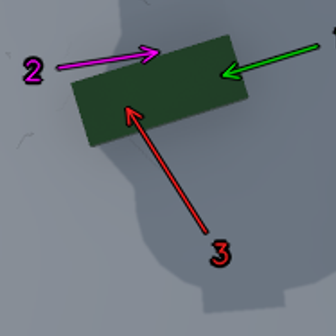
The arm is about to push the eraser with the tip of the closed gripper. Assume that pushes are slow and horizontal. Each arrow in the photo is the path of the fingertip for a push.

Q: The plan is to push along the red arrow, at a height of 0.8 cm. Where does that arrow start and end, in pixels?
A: From (205, 232) to (127, 108)

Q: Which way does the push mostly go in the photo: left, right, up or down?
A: up

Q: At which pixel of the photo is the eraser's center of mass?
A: (159, 91)

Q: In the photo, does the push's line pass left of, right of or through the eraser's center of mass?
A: Left of it

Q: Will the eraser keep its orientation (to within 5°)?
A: No
